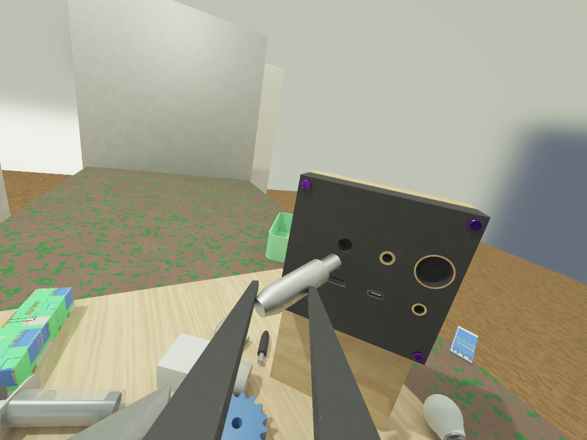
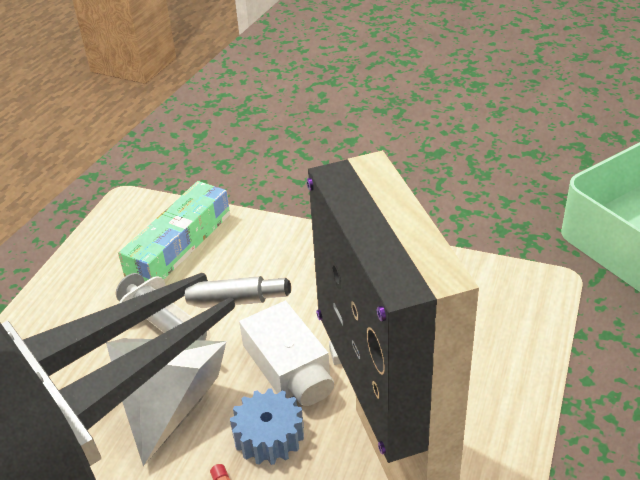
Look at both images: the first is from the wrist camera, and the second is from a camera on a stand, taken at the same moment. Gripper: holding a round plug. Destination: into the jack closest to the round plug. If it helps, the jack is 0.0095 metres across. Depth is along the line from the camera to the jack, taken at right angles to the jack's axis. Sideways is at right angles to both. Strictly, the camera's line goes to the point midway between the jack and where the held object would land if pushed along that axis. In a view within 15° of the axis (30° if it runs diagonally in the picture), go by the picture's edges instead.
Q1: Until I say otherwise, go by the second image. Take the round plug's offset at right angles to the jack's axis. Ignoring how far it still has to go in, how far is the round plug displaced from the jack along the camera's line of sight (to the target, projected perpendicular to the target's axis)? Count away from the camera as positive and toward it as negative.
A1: +1 mm

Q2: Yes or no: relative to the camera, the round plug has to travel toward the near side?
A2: Yes

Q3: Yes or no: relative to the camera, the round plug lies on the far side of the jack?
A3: Yes

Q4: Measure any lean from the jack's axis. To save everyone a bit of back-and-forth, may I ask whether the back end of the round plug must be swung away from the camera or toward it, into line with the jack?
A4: Toward

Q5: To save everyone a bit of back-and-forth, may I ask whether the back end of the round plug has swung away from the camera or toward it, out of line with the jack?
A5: Away

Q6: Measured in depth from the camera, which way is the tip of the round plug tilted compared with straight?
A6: Toward the camera

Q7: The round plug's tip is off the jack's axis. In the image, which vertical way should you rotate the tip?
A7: Up

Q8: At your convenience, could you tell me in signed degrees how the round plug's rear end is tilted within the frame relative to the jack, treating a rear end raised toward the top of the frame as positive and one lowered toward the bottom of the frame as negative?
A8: +9°

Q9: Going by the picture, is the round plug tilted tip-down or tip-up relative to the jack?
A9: tip-down
